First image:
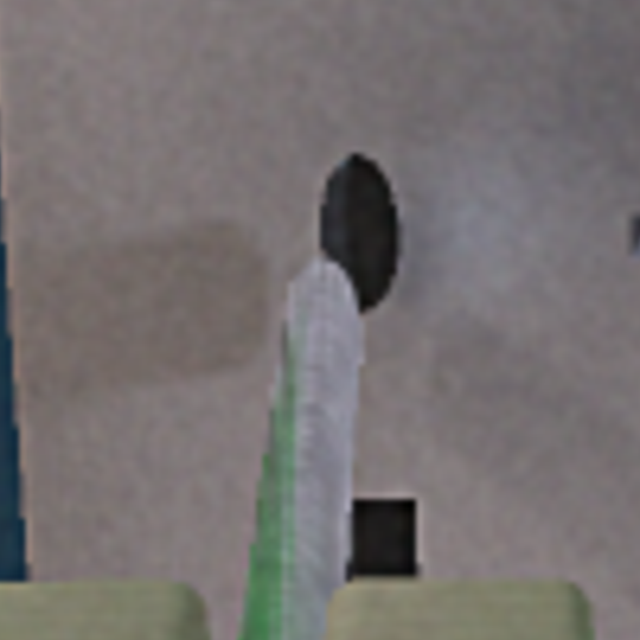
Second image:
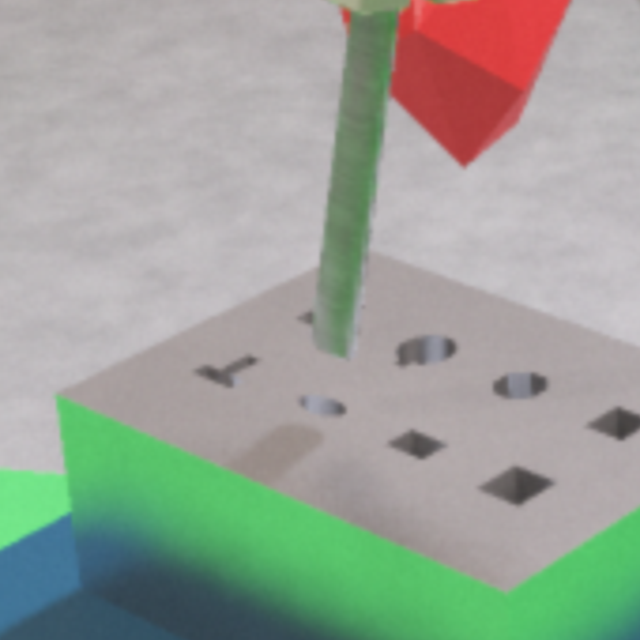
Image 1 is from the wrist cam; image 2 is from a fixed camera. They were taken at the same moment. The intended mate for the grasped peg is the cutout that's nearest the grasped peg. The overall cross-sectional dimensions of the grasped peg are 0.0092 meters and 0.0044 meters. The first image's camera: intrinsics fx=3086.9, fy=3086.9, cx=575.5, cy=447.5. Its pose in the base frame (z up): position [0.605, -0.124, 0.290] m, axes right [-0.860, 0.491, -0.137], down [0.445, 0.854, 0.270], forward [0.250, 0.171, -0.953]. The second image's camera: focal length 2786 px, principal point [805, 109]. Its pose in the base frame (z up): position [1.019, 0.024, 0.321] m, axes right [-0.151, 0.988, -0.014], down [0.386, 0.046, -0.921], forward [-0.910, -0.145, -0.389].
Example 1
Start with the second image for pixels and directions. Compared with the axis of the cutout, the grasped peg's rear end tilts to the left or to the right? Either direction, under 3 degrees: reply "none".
Right
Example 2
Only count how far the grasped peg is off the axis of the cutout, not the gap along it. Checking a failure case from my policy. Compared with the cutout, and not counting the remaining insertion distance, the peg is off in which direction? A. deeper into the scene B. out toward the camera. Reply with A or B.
B
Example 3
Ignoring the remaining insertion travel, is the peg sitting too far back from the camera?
No.
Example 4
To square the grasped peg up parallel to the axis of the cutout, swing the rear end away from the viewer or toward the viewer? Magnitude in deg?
Toward, 3 degrees
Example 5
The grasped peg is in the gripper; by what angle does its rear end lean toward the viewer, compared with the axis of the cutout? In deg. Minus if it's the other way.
-3
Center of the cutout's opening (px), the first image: [359, 234]
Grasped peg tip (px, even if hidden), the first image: [322, 333]
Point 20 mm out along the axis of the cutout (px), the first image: [283, 310]
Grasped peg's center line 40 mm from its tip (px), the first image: [292, 621]
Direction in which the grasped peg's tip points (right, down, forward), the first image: [-0.04, -0.35, 0.93]
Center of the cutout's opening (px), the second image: [322, 405]
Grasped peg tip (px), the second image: [332, 350]
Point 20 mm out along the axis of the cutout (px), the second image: [311, 289]
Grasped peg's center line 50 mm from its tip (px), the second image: [371, 39]
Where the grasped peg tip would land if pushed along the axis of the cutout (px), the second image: [338, 412]
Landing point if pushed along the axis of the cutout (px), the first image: [360, 291]
